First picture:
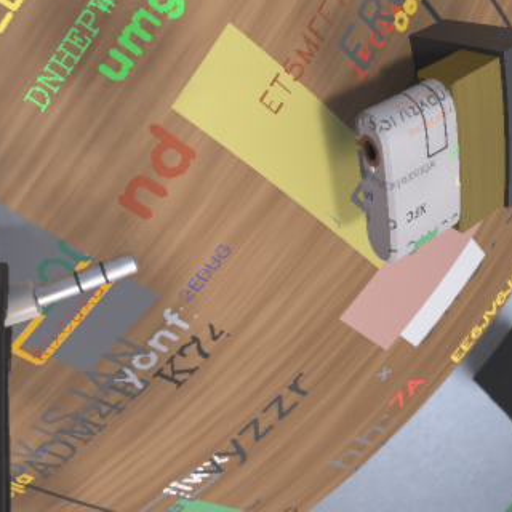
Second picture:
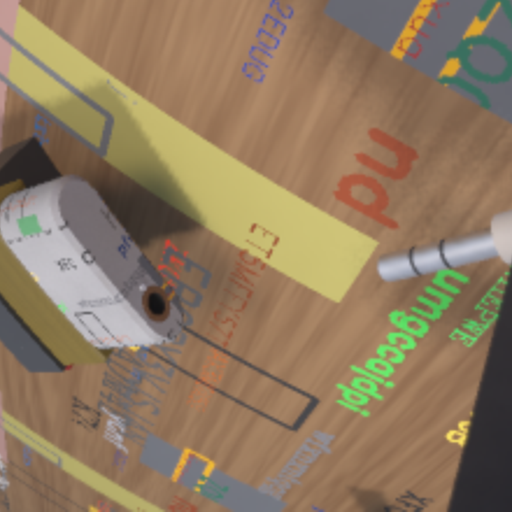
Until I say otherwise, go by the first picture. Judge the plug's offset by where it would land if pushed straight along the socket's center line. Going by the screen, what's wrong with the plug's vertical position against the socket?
It's low
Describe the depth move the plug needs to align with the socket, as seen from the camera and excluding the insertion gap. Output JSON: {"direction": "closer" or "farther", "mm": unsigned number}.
{"direction": "farther", "mm": 2}
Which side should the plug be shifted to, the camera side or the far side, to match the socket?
The far side, 2 mm.
